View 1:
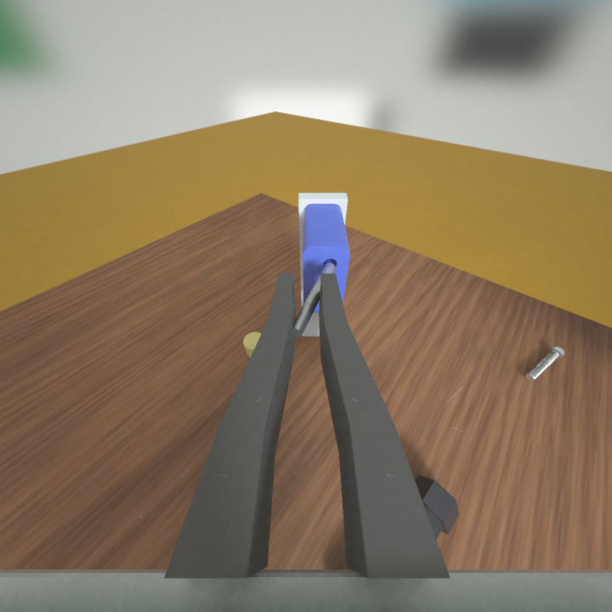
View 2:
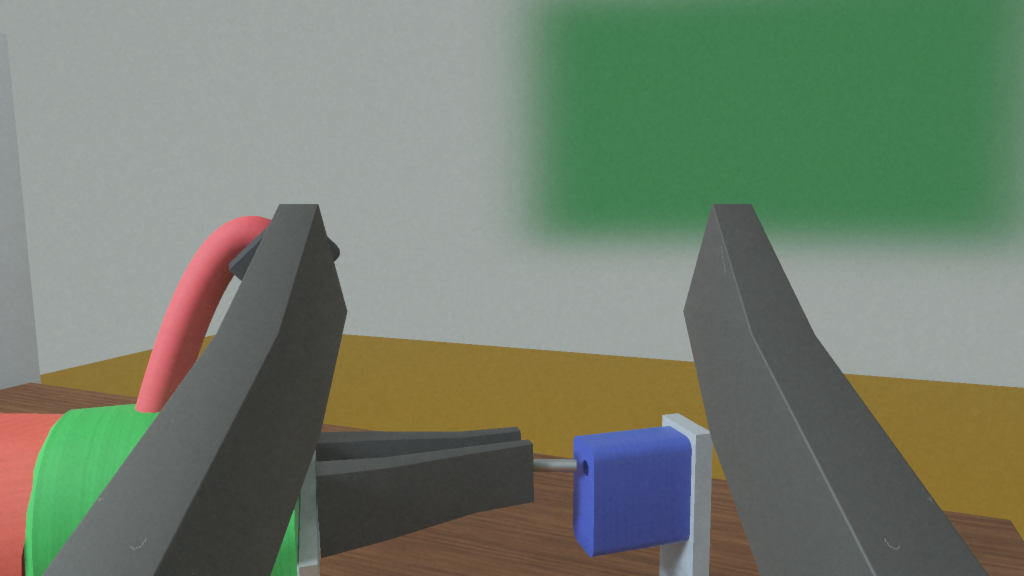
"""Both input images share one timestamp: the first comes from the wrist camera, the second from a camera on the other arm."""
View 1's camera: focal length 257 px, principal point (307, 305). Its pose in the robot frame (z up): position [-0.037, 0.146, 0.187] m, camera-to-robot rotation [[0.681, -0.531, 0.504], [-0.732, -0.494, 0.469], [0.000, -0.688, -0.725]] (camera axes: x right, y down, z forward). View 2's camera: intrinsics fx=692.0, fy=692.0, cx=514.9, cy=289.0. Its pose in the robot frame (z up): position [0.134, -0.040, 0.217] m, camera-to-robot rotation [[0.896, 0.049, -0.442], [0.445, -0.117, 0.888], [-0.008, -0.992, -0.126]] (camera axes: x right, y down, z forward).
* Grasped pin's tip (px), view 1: (330, 267)
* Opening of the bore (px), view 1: (330, 264)
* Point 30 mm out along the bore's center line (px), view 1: (334, 311)
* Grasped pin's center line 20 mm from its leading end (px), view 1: (315, 295)
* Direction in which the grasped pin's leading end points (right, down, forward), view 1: [0.37, -0.68, 0.63]
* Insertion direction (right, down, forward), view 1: [0.00, -0.73, 0.69]
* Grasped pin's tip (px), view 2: (576, 465)
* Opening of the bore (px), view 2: (585, 468)
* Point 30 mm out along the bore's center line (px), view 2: (511, 477)
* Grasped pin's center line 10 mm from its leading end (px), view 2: (550, 465)
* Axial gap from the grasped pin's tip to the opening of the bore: 3.6 mm
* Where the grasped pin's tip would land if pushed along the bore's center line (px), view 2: (584, 464)
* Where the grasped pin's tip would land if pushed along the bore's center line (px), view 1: (329, 262)

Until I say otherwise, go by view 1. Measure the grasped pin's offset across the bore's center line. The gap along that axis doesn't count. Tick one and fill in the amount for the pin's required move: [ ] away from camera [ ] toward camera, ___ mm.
Away from camera, 1.4 mm

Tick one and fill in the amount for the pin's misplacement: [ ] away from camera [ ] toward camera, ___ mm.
Toward camera, 1.4 mm

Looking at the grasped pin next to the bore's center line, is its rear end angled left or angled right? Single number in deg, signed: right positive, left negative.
-21
